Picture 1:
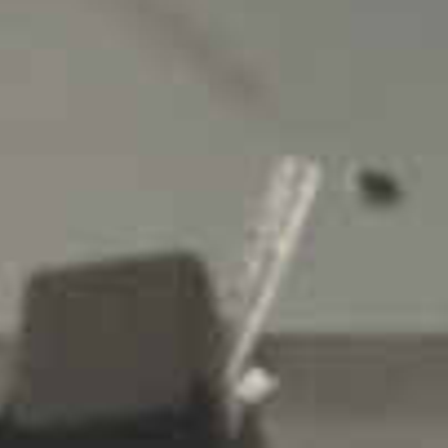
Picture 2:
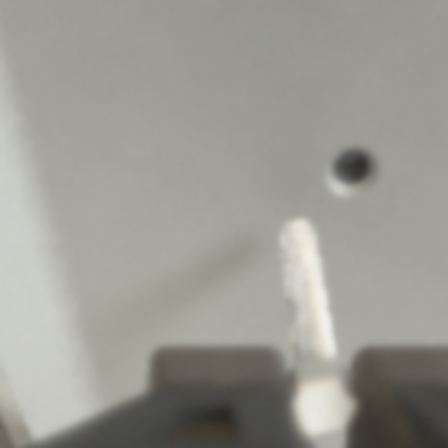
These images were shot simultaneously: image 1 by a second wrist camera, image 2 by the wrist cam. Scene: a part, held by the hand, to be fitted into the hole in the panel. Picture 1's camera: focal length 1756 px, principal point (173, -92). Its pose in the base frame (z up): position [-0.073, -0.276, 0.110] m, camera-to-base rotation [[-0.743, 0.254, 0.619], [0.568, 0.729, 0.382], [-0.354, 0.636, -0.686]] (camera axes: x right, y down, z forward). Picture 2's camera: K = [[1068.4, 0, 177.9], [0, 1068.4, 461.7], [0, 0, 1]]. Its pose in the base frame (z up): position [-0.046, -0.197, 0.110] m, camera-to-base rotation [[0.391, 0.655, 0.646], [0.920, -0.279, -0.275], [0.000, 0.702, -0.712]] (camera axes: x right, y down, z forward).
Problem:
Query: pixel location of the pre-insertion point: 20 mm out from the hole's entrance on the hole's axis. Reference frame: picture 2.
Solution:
(384, 314)
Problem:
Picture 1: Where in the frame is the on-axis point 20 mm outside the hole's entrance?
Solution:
(292, 413)
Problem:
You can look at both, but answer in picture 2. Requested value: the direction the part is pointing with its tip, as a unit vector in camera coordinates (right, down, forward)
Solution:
[0.00, -0.70, 0.71]
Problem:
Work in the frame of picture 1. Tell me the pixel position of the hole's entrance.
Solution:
(374, 190)
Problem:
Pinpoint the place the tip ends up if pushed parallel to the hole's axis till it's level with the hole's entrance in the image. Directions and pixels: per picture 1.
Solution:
(308, 142)
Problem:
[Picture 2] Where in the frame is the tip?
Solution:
(297, 234)
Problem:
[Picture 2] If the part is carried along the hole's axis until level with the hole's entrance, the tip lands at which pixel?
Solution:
(294, 217)
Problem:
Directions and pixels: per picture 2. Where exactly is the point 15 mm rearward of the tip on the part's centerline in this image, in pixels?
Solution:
(313, 343)
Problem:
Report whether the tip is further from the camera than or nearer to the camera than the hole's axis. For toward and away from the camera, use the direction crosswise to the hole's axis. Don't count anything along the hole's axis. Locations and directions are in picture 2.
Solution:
Further
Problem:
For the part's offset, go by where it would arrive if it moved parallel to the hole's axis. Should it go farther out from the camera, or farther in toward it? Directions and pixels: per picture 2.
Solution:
Farther in toward the camera, 3.1 mm.
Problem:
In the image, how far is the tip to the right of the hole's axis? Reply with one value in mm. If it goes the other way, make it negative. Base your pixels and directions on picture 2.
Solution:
-5.5
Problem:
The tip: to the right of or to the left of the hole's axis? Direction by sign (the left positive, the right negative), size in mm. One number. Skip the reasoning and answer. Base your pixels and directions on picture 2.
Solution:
5.5
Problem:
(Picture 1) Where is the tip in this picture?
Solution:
(297, 170)
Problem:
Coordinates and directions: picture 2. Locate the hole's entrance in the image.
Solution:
(352, 172)
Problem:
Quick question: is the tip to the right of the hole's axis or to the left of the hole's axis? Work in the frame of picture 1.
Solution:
Left
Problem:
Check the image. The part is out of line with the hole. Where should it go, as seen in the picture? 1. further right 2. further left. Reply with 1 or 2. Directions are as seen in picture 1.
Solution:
1
